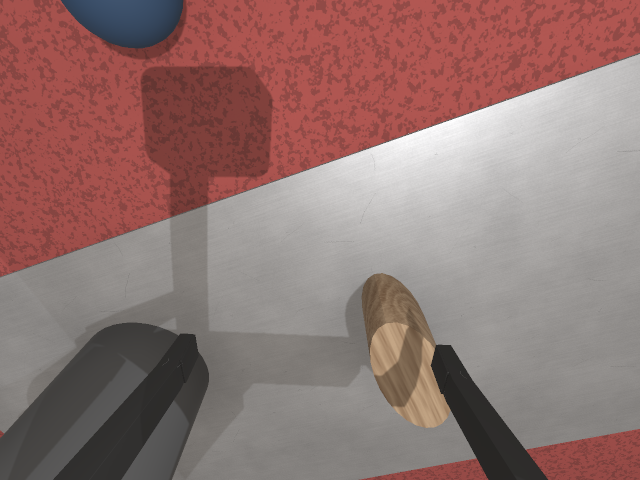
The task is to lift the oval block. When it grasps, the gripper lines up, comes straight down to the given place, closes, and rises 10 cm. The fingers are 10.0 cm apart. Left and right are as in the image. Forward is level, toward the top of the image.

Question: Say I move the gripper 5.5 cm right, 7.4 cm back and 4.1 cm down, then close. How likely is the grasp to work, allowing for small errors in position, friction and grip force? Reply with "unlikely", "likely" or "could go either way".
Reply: could go either way
